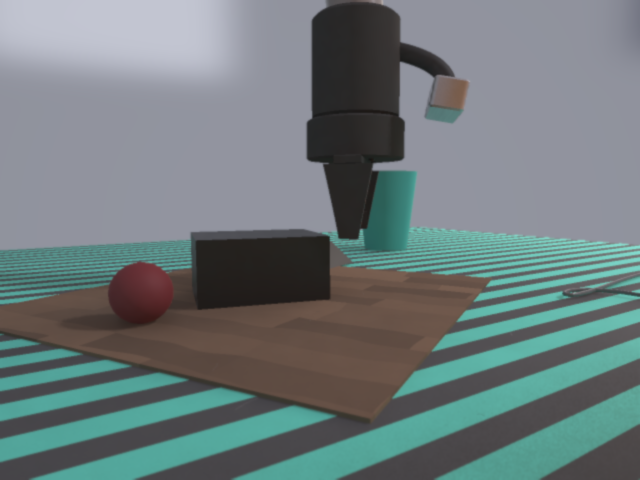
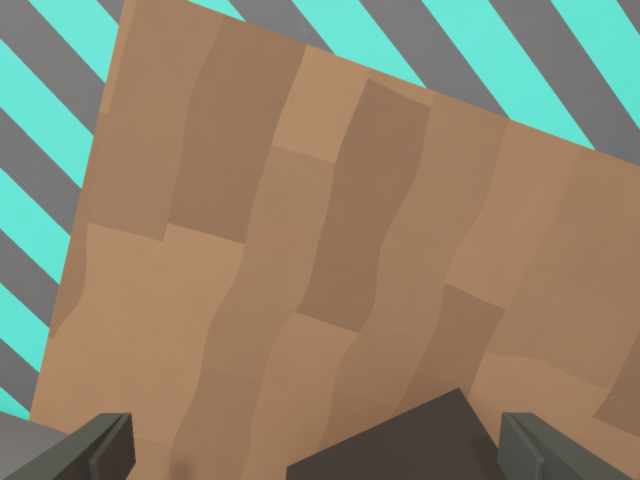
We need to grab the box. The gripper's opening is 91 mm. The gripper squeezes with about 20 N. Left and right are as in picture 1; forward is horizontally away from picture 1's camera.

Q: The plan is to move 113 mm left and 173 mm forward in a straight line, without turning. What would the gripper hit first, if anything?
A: The box
